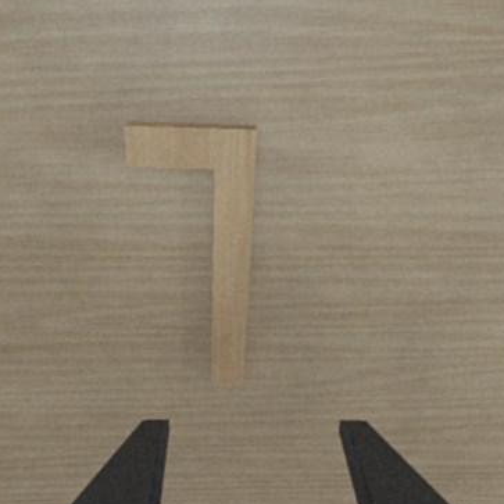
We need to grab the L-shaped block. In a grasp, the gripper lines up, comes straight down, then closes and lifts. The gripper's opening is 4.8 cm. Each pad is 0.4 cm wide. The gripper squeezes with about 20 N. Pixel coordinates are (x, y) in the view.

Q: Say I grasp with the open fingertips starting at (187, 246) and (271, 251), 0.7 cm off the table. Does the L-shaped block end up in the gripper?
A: Yes.
